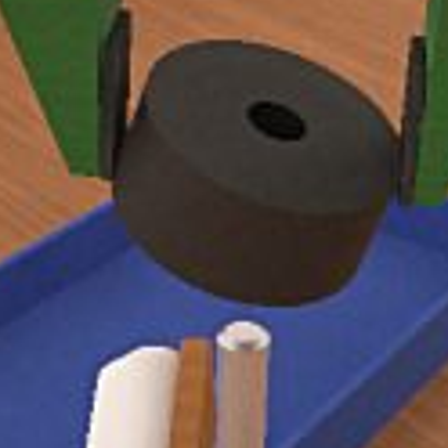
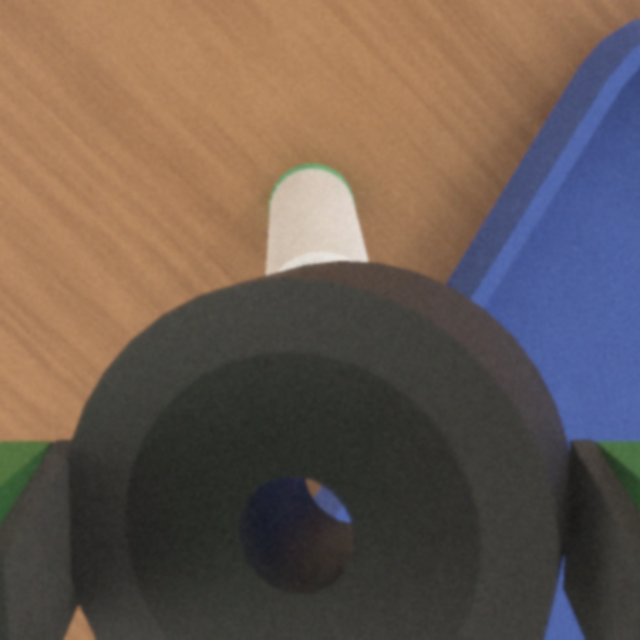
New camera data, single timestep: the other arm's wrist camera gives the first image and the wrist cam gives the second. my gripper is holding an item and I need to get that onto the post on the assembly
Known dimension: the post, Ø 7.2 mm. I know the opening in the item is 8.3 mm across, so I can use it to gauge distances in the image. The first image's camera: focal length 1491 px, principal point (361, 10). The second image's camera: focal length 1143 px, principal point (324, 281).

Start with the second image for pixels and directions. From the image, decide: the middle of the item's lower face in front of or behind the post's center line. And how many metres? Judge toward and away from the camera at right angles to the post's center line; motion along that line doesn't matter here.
0.0010 m behind
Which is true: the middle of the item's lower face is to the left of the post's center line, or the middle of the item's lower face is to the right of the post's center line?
right
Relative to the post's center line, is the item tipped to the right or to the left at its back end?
left
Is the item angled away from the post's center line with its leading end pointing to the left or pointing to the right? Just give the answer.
right
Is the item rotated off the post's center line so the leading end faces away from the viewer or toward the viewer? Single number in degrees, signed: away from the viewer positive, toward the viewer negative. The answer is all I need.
12.6
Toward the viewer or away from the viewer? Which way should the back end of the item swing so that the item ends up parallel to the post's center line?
away
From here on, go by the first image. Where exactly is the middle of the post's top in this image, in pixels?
(243, 331)
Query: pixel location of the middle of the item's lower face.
(237, 216)
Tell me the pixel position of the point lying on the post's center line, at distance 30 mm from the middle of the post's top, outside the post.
(251, 133)
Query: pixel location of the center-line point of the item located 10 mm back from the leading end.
(261, 159)
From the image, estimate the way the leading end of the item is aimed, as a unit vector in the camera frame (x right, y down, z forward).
[-0.35, 0.81, 0.47]
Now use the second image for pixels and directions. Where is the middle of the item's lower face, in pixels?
(353, 474)
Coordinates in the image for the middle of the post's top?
(328, 388)
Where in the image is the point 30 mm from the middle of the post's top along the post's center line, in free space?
(342, 542)
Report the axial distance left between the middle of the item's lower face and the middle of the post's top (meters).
0.0173
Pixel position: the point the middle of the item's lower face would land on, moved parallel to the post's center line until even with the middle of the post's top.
(343, 395)
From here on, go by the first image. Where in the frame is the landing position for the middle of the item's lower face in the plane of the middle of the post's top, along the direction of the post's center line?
(233, 327)
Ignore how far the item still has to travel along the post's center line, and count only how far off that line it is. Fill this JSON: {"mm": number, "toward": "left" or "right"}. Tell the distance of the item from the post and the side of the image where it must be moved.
{"mm": 1.4, "toward": "right"}
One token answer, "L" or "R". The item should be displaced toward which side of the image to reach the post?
R
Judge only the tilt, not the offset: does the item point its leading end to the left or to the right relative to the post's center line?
left
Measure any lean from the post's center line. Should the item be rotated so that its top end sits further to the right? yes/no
no
